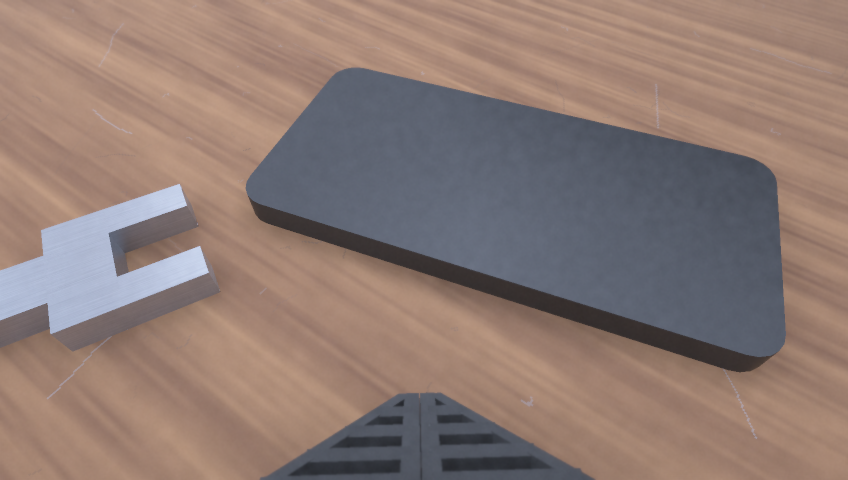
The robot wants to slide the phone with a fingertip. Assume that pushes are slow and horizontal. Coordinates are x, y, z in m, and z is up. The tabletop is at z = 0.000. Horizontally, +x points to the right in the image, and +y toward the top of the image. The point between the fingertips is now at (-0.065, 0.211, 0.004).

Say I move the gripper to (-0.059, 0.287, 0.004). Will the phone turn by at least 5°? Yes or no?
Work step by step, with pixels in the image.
The push goes from (419, 410) to (440, 174).
In the image, it goes mostly up.
The center of mass is at (509, 189).
The push's line passes left of the center of mass.
Pushing up, left of the center of mass, turns it clockwise.
Answer: Yes
